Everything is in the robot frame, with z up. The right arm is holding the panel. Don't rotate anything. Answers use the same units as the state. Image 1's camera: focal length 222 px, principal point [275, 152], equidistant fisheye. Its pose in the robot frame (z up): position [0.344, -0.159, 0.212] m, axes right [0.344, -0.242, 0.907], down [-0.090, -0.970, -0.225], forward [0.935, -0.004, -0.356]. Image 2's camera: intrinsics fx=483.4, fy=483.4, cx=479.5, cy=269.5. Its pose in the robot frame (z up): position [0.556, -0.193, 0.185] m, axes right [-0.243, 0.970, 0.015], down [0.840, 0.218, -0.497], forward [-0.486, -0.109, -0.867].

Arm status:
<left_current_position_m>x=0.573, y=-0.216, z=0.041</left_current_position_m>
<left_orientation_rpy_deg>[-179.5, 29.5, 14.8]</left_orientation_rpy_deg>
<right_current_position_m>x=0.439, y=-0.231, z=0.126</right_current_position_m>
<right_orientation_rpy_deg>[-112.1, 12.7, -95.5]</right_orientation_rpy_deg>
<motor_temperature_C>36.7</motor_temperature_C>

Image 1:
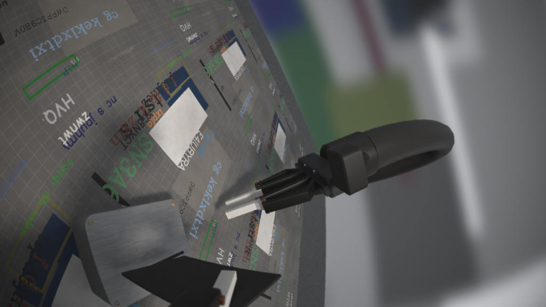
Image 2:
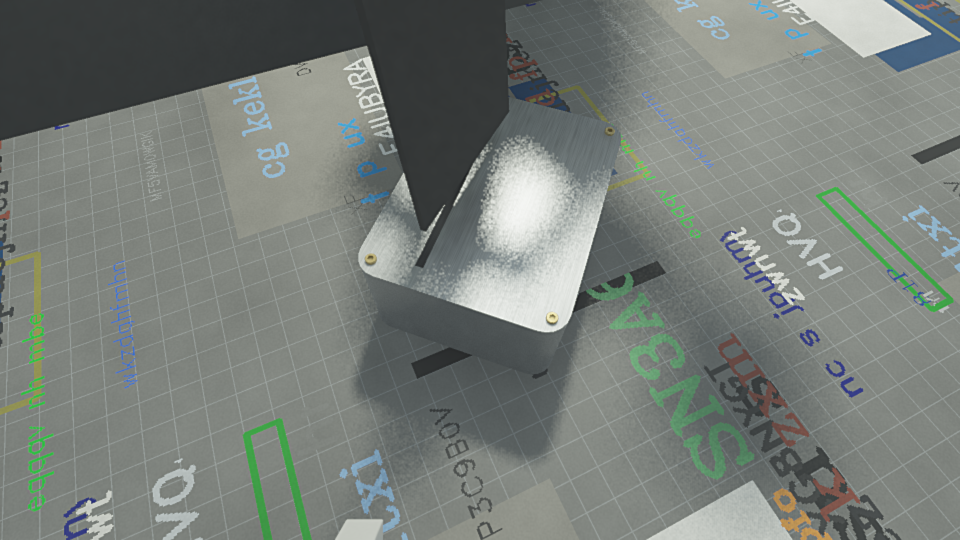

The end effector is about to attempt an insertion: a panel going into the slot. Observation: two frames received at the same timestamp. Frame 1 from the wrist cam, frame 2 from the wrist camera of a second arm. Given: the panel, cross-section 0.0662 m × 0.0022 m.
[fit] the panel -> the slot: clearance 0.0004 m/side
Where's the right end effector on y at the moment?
-0.231 m
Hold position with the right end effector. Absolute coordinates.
x=0.439, y=-0.231, z=0.126
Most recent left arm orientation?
[-179.5, 29.5, 14.8]
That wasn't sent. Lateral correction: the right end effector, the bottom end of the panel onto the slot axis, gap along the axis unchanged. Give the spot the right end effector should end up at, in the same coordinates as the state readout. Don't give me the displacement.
x=0.447, y=-0.234, z=0.126
